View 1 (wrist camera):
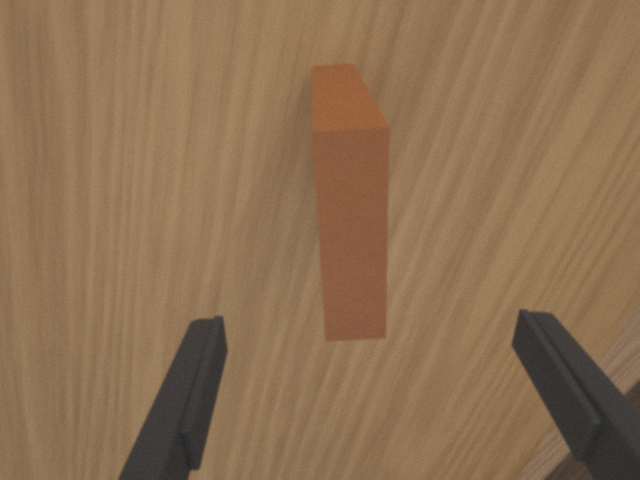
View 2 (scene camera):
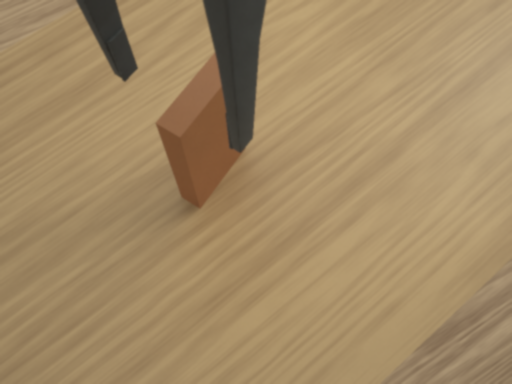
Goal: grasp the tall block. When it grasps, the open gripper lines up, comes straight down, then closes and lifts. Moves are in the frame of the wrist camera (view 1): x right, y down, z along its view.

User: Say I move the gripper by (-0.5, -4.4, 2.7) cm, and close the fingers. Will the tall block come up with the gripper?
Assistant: Yes

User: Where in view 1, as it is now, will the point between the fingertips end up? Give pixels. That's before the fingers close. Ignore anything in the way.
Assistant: (340, 138)

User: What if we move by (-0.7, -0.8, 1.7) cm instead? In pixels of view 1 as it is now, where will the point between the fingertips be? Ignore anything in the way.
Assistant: (331, 282)

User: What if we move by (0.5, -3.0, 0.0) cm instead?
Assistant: (393, 183)
